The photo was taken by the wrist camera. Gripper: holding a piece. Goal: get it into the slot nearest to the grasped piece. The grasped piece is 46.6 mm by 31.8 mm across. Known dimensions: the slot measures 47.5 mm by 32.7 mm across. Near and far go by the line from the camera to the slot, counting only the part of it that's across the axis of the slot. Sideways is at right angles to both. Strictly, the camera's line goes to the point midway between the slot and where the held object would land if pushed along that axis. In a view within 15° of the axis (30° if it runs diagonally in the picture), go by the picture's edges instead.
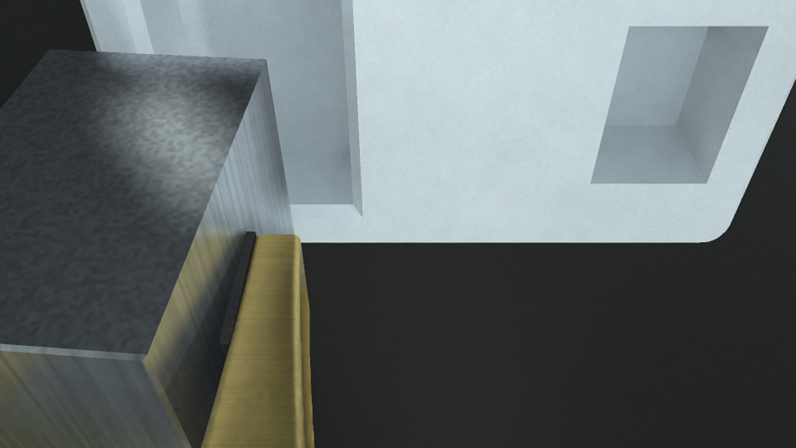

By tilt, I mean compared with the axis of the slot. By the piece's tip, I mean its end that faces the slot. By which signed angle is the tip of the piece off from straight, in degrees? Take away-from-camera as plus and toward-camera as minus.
-5°
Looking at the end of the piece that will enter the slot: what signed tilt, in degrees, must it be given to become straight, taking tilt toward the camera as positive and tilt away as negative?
-5°
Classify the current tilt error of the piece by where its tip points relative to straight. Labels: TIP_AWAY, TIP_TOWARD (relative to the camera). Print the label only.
TIP_TOWARD
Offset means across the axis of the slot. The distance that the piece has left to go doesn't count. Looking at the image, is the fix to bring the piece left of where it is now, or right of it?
The fix is to bring it right.
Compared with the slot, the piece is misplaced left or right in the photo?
Left
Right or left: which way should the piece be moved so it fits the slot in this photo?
right
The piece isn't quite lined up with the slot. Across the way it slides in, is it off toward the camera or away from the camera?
away
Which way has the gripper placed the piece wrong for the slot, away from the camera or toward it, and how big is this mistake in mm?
Away from the camera, 6.2 mm.
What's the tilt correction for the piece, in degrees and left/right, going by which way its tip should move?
3° left
